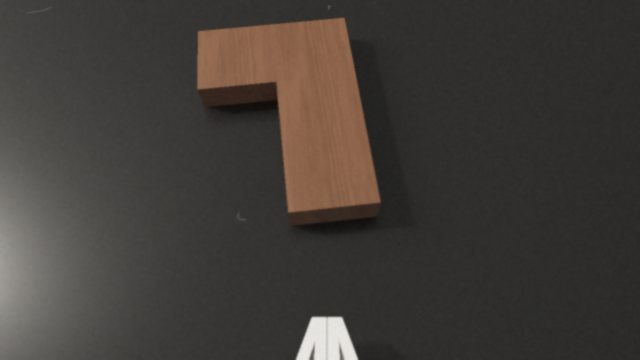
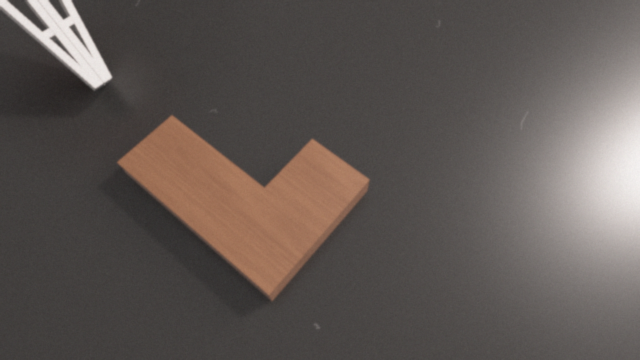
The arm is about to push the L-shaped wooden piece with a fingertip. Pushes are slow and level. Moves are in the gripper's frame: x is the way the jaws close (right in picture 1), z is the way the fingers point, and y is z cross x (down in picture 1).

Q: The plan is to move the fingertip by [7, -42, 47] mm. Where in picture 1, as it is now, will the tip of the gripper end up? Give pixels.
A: [347, 146]

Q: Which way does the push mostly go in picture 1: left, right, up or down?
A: up

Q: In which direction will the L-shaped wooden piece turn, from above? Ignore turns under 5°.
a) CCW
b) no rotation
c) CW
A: a
